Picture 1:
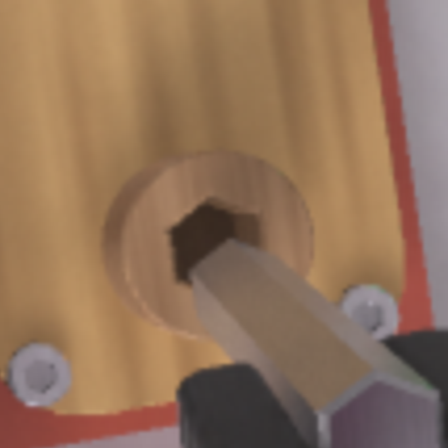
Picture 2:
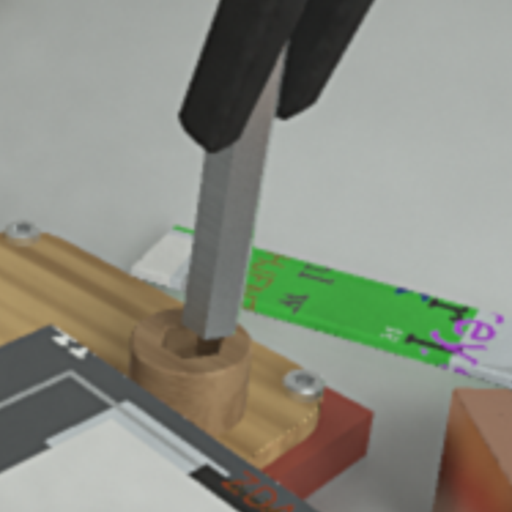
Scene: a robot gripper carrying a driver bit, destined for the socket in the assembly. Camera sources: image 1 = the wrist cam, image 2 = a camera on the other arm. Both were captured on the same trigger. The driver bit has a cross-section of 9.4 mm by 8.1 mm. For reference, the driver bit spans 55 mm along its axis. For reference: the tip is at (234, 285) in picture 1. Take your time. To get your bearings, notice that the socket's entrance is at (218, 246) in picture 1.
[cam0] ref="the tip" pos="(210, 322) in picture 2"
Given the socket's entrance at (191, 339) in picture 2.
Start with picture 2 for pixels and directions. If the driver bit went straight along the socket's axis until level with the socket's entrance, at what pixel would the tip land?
(208, 349)
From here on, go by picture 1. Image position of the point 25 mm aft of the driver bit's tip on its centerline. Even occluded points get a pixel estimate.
(289, 340)
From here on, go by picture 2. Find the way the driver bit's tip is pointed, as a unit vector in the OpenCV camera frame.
[-0.05, 0.69, 0.72]
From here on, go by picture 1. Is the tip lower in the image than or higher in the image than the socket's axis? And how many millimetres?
3.6 mm lower
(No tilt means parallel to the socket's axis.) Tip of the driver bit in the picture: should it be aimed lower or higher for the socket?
lower
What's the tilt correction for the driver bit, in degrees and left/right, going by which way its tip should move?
2.8° left
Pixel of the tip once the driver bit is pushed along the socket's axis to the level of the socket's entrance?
(223, 283)
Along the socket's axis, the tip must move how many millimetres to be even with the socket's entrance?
5.0 mm
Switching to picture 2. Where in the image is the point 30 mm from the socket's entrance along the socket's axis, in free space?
(203, 164)
